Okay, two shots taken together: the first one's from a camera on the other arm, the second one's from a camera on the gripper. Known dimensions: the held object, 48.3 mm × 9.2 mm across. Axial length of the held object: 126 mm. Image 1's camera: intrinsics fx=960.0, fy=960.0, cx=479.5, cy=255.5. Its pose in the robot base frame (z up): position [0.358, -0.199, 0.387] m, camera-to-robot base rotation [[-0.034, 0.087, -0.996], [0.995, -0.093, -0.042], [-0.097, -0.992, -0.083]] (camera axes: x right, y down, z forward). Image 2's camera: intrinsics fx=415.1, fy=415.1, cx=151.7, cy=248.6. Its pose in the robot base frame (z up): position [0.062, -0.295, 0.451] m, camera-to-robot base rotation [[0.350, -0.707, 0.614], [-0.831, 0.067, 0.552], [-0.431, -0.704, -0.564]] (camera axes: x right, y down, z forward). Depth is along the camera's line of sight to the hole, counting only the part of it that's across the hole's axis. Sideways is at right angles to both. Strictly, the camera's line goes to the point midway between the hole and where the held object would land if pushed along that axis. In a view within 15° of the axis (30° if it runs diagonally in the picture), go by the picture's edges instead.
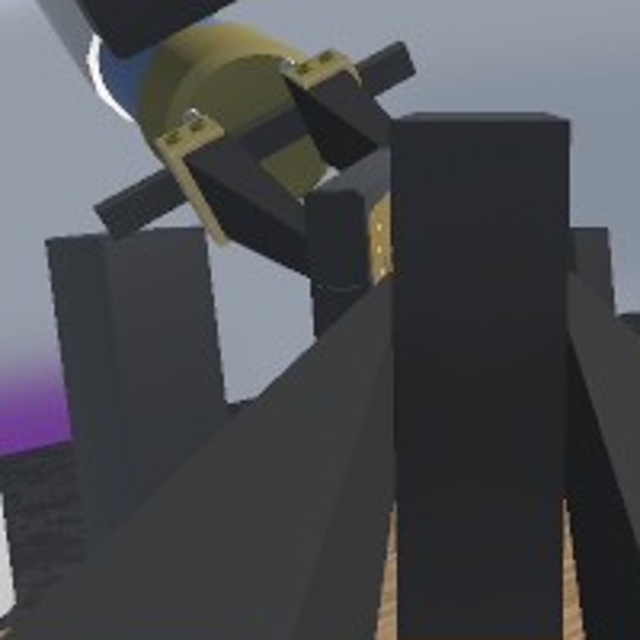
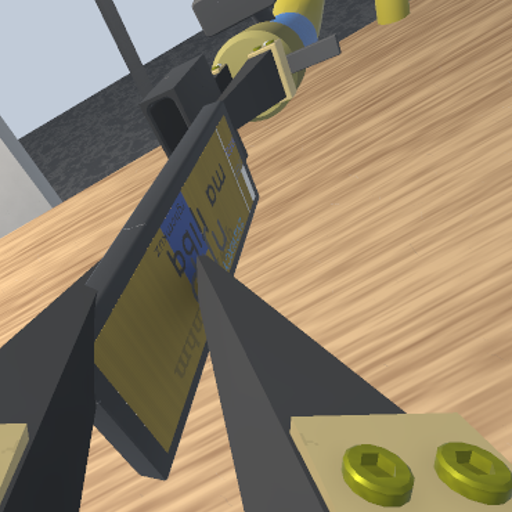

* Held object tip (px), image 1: (344, 347)
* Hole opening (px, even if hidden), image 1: (480, 303)
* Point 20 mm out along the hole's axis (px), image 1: (480, 278)
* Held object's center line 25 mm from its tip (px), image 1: (363, 310)
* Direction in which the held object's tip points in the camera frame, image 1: [0.01, 0.17, -0.99]
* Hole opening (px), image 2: (185, 154)
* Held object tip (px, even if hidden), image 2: (232, 154)
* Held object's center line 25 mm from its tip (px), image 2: (218, 185)
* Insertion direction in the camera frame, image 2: [0.36, -0.64, 0.67]
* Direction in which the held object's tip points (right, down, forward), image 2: [0.36, -0.64, 0.68]
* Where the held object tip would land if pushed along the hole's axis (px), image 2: (233, 154)
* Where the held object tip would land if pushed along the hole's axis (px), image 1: (344, 347)

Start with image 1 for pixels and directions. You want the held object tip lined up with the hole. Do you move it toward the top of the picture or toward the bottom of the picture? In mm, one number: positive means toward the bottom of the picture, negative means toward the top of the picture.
-6.9

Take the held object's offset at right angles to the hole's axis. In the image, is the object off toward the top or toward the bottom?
Bottom

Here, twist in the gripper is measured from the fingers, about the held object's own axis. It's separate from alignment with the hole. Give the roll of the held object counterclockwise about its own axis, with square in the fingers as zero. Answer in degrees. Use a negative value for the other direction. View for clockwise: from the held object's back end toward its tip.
27

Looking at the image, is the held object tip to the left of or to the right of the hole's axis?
Left

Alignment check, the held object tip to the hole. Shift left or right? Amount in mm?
20.7 mm right

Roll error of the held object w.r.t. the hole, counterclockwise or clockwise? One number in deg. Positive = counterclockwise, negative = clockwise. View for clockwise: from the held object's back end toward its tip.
-3

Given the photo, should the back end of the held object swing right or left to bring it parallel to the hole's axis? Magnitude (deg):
0°
